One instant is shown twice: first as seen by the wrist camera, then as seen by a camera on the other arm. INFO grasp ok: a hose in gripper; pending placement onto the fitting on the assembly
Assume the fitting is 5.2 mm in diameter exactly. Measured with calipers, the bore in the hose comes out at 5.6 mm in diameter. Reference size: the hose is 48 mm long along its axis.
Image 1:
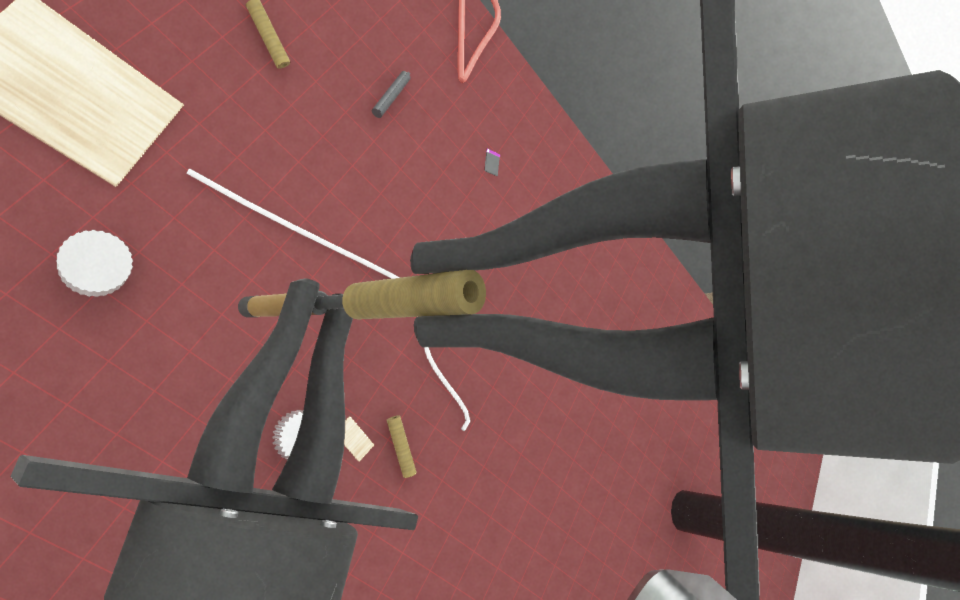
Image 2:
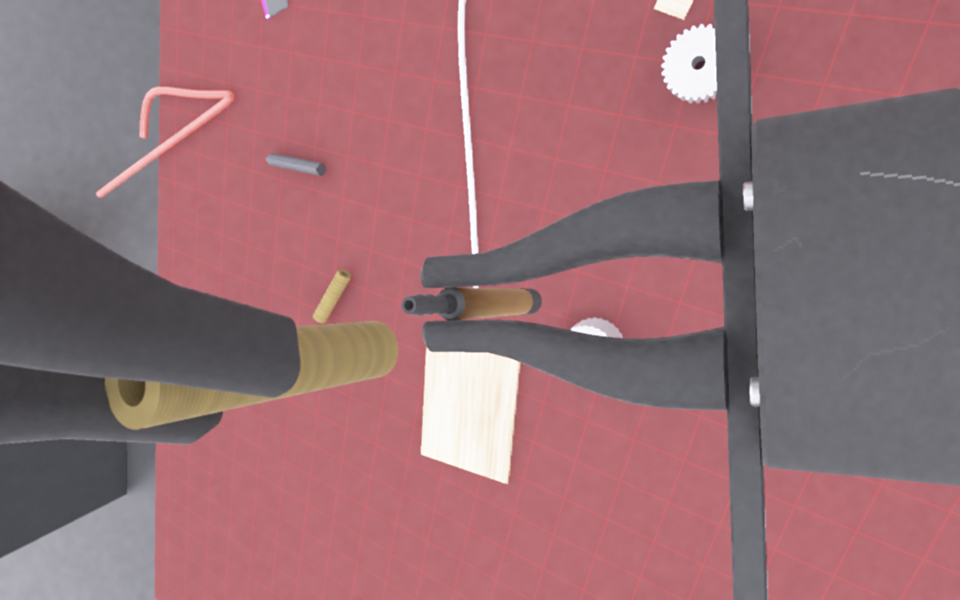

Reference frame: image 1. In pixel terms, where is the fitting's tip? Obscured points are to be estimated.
(349, 301)
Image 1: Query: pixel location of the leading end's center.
(357, 301)
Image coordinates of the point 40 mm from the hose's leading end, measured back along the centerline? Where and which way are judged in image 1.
(448, 293)
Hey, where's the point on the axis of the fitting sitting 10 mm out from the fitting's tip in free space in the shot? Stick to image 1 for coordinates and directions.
(367, 300)
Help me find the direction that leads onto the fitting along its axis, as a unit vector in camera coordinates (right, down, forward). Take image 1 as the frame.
[-0.73, 0.03, 0.69]
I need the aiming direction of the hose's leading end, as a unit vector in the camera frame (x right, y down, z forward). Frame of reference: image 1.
[-0.73, 0.05, 0.68]
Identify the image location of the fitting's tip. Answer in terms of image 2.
(408, 305)
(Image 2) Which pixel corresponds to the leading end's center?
(376, 348)
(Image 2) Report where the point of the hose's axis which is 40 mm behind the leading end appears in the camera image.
(190, 375)
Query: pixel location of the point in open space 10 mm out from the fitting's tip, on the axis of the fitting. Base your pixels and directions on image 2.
(382, 306)
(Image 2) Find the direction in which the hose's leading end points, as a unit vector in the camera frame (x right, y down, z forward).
[0.46, -0.02, 0.89]
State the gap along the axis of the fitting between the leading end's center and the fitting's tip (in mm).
18.0 mm
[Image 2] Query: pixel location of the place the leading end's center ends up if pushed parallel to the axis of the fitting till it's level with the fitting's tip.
(424, 341)
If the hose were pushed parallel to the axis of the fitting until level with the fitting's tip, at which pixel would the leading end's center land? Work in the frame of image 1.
(325, 303)
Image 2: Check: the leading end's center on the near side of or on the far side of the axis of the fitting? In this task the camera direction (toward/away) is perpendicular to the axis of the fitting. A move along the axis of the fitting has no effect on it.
Near side
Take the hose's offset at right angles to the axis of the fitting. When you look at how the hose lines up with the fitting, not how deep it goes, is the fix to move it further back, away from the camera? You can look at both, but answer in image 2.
Yes
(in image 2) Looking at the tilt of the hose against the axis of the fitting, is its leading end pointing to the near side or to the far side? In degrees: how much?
Near side, 1 degree
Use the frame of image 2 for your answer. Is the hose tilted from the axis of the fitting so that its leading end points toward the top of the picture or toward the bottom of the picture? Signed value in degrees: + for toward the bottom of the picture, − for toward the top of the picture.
0
